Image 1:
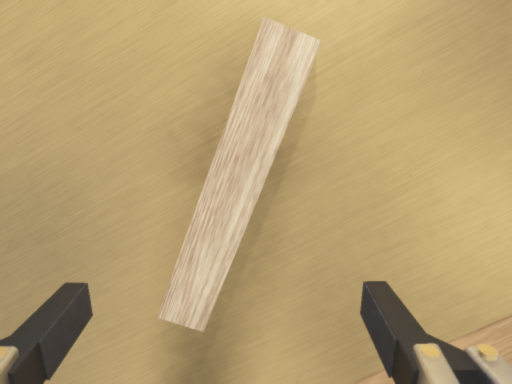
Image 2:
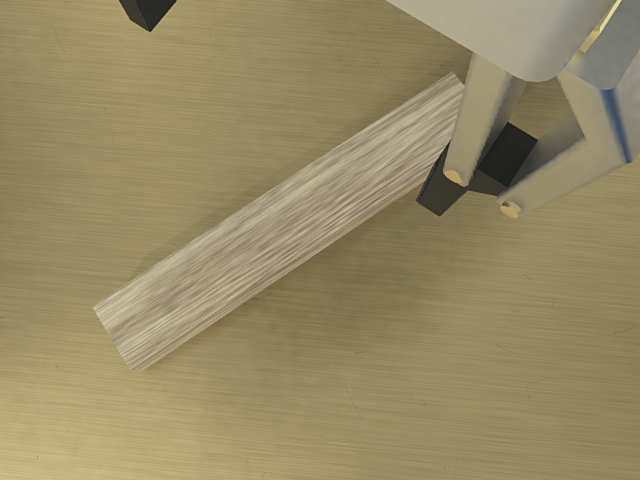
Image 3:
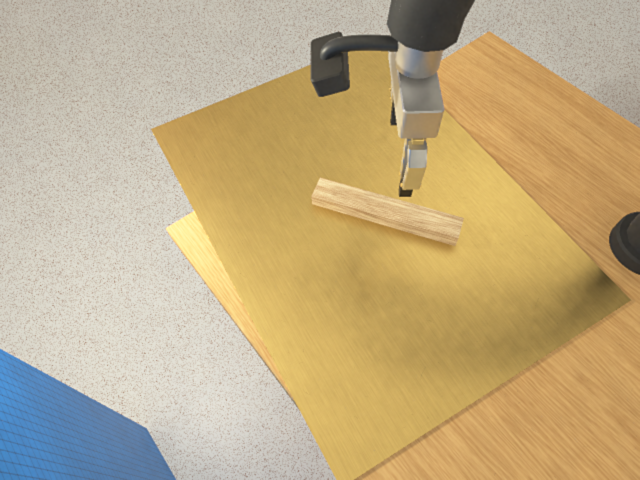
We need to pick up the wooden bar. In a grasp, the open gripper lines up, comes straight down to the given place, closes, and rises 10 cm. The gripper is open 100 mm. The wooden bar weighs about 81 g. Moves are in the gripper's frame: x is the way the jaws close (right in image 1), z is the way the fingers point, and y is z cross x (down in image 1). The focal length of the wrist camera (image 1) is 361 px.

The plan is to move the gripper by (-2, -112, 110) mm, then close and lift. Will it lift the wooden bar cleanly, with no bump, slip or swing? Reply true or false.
false

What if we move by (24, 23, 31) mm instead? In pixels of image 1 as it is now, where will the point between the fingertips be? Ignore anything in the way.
(282, 301)

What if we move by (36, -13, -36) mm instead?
(353, 337)

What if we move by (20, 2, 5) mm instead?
(278, 293)

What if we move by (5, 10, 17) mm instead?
(240, 295)

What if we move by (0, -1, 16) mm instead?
(229, 272)

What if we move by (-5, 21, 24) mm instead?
(220, 307)

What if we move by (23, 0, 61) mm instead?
(277, 230)
